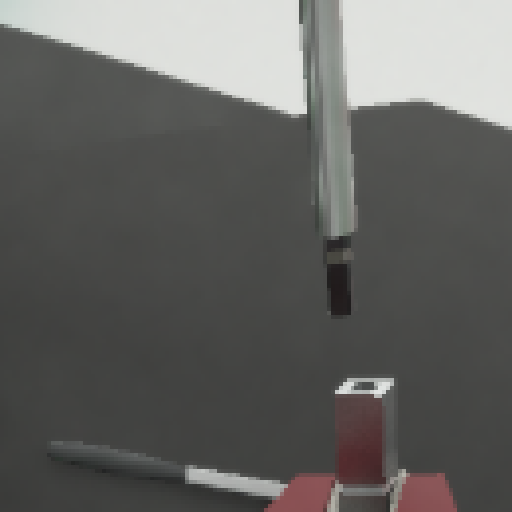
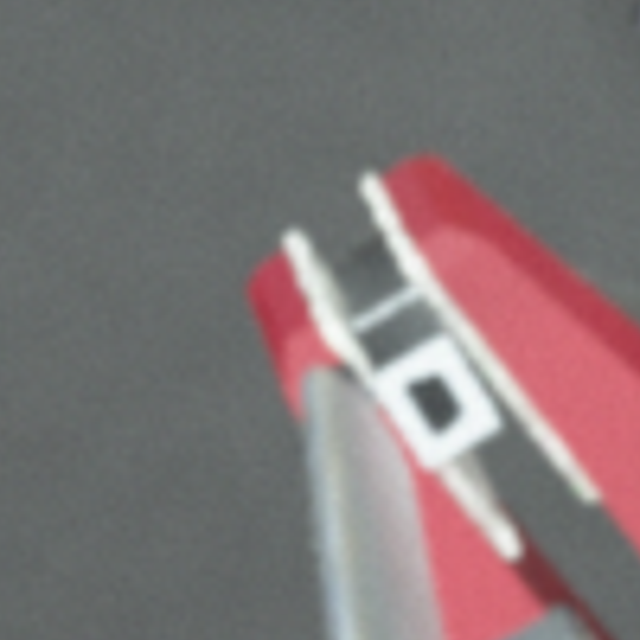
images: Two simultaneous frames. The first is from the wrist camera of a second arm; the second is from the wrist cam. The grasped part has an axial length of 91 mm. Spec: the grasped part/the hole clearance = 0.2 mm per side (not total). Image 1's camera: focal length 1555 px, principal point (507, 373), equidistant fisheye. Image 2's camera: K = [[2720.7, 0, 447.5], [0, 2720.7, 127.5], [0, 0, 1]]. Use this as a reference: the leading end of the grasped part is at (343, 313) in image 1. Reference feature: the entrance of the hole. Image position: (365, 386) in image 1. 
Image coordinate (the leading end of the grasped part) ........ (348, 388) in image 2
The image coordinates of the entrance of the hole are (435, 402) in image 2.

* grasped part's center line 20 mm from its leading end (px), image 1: (329, 133)
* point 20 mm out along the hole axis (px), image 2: (486, 520)
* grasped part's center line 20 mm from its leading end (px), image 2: (370, 521)
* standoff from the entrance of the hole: 6.8 mm
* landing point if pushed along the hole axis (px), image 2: (336, 352)
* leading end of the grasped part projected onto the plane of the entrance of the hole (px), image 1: (345, 373)

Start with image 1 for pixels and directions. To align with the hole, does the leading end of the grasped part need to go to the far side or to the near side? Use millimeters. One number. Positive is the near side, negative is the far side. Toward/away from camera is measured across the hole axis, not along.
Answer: 6.7

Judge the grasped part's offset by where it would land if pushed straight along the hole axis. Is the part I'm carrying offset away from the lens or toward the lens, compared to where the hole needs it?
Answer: It's offset away from the lens.

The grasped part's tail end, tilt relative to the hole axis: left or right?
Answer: left

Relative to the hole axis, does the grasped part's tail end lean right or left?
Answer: left

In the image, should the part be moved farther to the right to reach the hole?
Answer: Yes

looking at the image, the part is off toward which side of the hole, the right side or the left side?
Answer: the left side

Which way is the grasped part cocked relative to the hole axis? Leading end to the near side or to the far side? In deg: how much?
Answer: 1° to the near side
